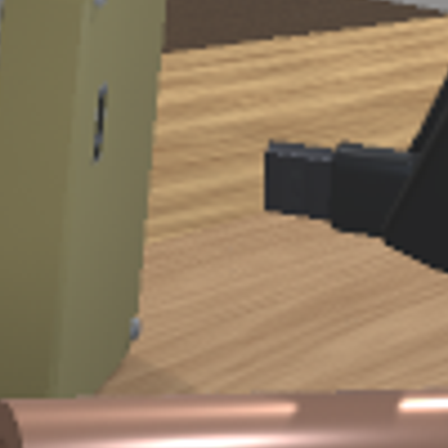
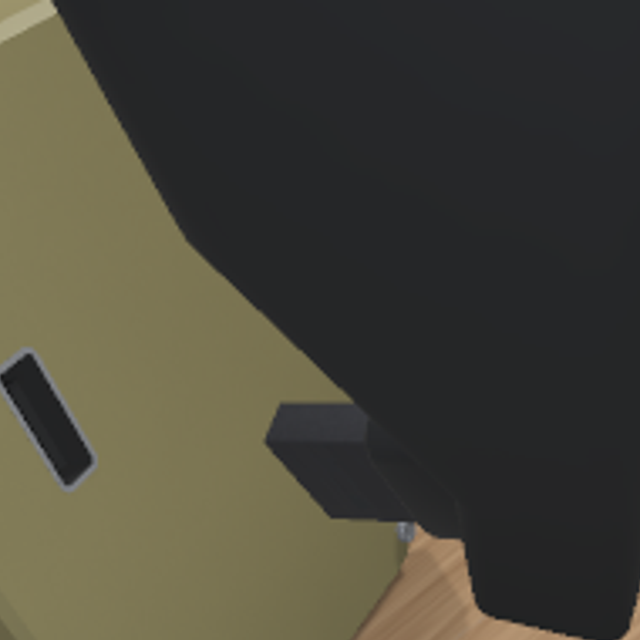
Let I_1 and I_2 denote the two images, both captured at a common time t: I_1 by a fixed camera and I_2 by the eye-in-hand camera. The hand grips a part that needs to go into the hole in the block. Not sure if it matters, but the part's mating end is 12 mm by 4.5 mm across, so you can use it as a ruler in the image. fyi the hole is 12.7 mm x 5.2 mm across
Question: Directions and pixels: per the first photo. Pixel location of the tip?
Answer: [266, 175]
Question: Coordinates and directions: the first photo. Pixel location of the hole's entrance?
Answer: [99, 123]
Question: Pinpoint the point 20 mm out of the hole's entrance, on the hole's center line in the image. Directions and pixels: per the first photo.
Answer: [211, 137]
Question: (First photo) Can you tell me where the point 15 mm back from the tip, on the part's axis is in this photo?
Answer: [351, 188]
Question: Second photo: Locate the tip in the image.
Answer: [305, 463]
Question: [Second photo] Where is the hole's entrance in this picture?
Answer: [48, 421]
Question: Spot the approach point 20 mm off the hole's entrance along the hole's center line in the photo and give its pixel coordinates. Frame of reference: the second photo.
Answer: [197, 416]
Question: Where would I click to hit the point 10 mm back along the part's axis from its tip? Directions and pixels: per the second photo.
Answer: [392, 465]
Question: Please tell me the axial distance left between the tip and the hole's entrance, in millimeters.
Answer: 30.3 mm
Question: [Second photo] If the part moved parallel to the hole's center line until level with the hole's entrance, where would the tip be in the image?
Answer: [75, 465]
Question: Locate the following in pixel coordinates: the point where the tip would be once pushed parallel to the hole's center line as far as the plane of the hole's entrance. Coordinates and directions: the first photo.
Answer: [97, 152]
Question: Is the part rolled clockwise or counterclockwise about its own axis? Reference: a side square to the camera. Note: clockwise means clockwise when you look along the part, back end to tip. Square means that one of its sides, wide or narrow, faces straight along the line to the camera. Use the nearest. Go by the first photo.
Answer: counterclockwise
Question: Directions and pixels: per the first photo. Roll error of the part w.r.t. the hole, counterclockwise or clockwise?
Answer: counterclockwise
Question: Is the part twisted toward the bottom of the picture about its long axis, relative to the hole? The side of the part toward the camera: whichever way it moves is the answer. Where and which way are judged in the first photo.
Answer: yes
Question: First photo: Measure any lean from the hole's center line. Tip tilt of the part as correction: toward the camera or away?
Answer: As correction, the tip should be tilted 2° toward the camera.
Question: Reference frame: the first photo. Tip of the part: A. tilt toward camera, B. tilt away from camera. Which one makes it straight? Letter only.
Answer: A
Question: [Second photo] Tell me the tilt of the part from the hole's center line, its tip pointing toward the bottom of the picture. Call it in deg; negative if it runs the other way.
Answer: -2
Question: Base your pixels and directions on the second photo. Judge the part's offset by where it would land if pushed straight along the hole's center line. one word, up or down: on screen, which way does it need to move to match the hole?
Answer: up
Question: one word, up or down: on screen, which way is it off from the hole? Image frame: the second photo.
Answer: down
